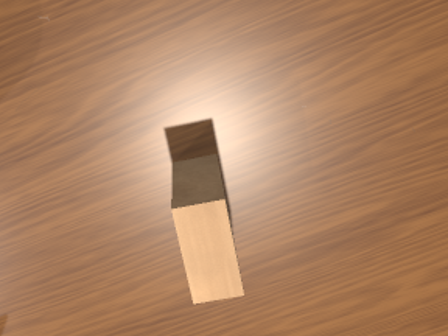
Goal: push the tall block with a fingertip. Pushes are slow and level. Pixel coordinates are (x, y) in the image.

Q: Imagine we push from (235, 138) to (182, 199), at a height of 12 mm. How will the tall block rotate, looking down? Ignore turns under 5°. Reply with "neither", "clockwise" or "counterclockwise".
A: counterclockwise
